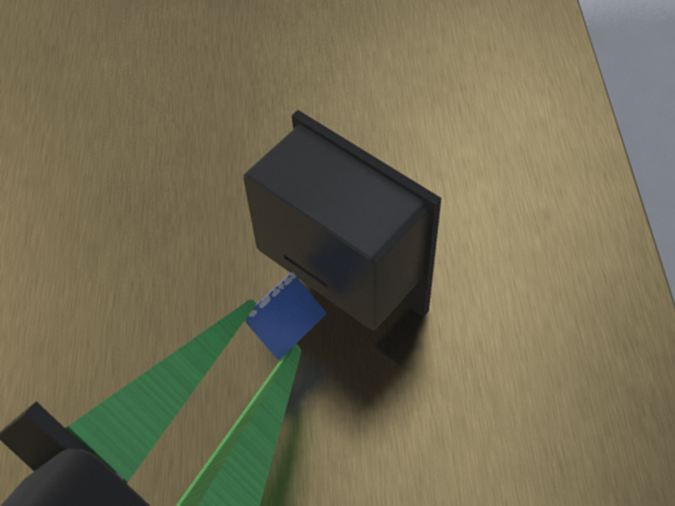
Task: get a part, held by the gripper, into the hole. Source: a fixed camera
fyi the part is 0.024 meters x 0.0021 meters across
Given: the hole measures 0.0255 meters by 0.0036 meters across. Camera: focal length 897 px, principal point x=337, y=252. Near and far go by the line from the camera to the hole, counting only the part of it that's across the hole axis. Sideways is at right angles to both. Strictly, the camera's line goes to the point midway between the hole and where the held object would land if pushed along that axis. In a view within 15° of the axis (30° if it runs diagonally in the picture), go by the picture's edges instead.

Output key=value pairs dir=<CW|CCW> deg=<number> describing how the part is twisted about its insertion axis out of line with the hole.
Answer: dir=CW deg=34
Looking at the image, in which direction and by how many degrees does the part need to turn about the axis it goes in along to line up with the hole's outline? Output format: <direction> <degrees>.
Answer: counterclockwise 34
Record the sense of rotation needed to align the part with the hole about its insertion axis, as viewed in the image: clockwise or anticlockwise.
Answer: anticlockwise
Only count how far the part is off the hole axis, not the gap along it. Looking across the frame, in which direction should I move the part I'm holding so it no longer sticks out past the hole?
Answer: To the left.
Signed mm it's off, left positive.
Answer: -7.8 mm
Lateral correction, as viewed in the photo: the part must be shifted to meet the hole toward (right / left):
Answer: Left
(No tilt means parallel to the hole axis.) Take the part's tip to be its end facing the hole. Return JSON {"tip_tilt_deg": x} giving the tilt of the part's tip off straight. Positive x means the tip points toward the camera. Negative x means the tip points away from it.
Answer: {"tip_tilt_deg": -6}
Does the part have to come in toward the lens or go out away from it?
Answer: in
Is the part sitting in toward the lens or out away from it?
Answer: out
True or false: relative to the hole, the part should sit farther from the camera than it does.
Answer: False
